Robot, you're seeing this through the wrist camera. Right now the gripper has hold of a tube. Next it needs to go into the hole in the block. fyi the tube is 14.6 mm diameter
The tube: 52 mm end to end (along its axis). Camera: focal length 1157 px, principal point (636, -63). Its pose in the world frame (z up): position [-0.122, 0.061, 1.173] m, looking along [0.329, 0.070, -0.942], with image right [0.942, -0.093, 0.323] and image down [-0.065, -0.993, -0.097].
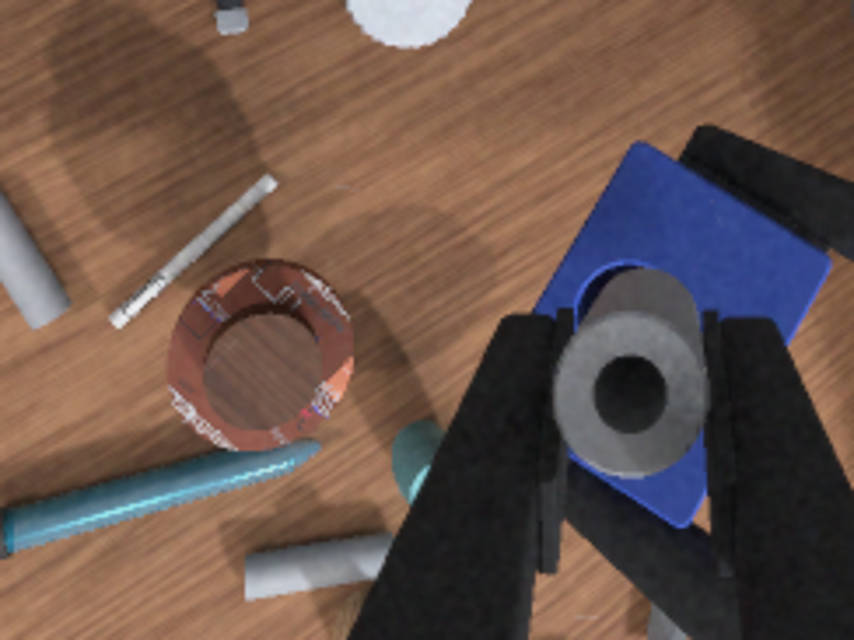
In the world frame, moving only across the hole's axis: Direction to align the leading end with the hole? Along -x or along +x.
-x
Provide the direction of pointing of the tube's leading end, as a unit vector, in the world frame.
[0.34, -0.13, -0.93]
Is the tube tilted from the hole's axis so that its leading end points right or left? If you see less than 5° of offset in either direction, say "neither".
neither
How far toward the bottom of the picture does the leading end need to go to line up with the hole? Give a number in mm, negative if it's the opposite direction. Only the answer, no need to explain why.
+0.5
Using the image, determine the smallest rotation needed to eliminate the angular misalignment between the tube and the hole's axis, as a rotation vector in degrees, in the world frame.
[-1, 2, -1]
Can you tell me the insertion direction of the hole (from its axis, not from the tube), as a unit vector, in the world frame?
[0.31, -0.15, -0.94]
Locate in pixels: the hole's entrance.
(628, 319)
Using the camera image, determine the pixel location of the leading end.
(645, 323)
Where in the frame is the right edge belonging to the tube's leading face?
(698, 323)
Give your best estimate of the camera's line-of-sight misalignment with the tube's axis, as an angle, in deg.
7
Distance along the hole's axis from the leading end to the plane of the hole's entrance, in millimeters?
Hard to tell when looking along the axis: roughly 0 to 19 mm. A side view would settle it.
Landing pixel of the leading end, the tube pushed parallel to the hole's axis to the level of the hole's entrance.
(645, 316)
